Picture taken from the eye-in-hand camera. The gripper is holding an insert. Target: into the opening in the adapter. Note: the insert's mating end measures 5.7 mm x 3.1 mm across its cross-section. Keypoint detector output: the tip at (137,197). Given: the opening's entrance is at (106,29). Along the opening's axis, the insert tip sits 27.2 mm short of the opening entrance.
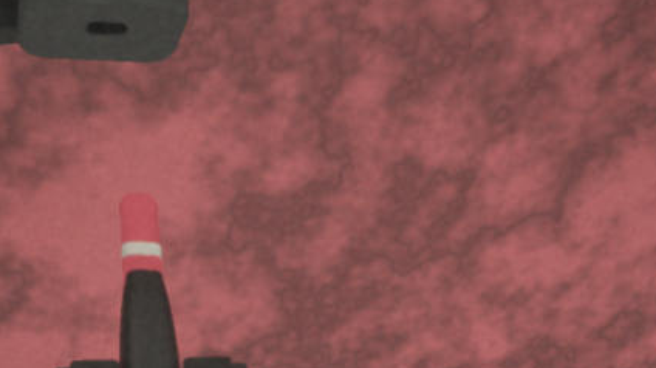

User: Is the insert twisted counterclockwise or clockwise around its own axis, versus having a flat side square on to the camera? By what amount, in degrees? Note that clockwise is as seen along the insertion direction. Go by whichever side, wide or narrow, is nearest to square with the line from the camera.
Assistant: 12° clockwise
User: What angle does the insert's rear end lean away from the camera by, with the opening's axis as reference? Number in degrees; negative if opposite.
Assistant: -19
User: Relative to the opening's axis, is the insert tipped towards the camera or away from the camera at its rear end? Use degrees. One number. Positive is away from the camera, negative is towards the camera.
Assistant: -19
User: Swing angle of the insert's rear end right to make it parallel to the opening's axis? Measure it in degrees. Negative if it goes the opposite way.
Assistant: -1
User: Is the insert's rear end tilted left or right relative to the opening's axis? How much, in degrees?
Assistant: 1° right
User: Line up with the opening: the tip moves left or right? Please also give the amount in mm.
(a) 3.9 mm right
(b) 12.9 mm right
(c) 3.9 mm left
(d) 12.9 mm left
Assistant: c
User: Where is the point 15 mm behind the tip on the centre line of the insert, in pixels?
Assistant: (143,284)
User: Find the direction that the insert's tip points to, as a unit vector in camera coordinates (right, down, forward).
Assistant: [-0.08, -0.84, 0.54]
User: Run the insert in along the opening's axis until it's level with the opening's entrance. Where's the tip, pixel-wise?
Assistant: (132,28)
